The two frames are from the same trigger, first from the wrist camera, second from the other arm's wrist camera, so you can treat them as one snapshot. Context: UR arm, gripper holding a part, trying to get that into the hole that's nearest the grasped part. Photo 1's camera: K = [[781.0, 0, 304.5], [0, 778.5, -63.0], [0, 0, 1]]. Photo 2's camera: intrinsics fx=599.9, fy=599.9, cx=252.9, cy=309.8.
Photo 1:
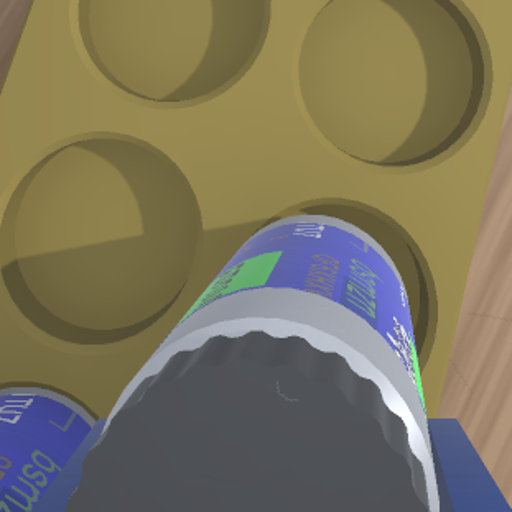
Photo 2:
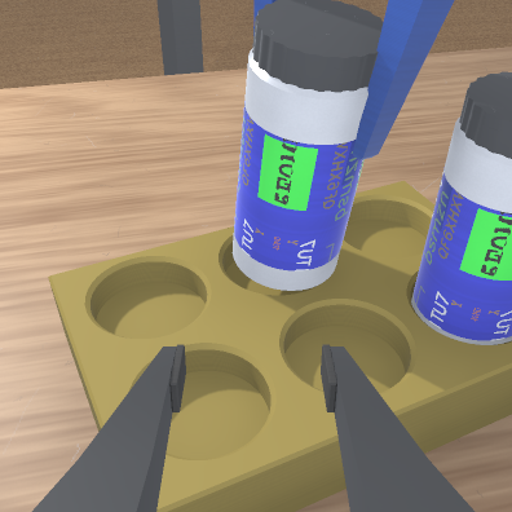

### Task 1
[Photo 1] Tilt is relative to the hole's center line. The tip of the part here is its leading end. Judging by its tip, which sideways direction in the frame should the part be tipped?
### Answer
Left
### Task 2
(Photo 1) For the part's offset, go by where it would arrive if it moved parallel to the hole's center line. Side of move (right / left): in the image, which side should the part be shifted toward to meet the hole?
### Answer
Right
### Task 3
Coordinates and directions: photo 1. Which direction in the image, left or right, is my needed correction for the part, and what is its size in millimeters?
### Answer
Right, 5.3 mm
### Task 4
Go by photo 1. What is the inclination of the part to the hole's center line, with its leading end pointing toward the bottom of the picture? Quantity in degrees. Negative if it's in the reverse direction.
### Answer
0
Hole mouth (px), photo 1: (331,309)
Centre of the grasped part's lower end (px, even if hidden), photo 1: (312,314)
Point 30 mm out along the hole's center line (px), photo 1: (340,345)
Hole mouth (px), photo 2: (276,256)
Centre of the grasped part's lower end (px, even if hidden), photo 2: (284,255)
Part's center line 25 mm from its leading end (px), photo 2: (291,215)
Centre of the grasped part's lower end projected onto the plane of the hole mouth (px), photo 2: (284,261)
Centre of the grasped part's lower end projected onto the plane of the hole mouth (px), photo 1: (311,310)
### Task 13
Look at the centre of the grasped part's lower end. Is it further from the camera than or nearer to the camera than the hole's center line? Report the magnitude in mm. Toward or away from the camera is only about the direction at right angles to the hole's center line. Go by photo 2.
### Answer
3.6 mm nearer
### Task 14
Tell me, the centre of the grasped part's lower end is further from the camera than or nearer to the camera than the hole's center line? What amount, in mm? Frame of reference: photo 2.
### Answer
3.6 mm nearer
